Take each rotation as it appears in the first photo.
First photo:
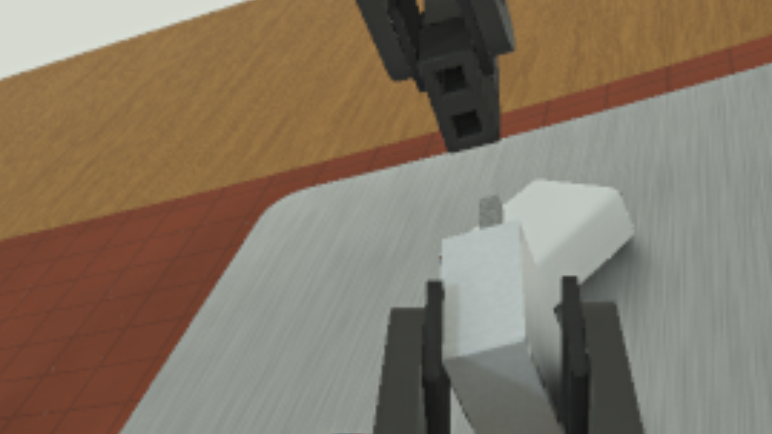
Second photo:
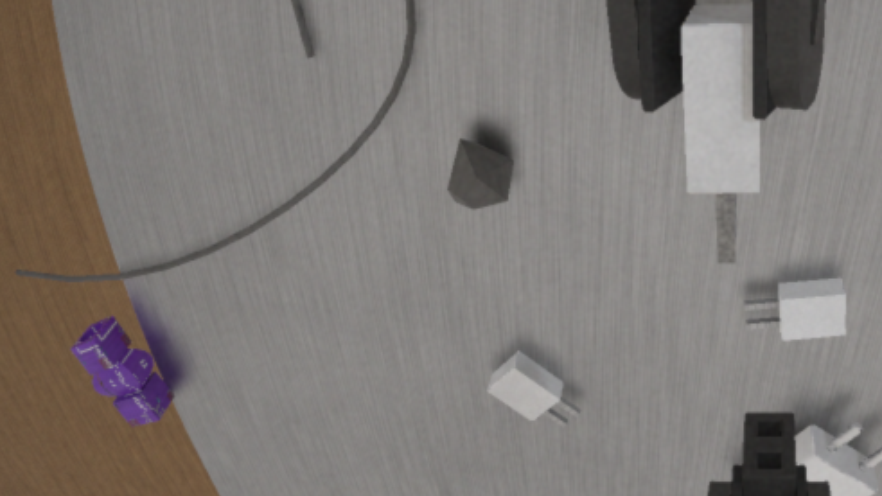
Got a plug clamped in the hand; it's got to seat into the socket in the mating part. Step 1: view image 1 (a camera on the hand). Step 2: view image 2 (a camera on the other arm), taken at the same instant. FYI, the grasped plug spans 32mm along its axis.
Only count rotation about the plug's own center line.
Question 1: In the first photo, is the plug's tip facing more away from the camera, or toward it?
Away
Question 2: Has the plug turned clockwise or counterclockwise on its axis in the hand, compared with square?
Counterclockwise
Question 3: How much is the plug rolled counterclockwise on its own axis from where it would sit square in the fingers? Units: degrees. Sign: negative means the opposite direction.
16
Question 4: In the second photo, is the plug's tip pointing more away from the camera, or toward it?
Away
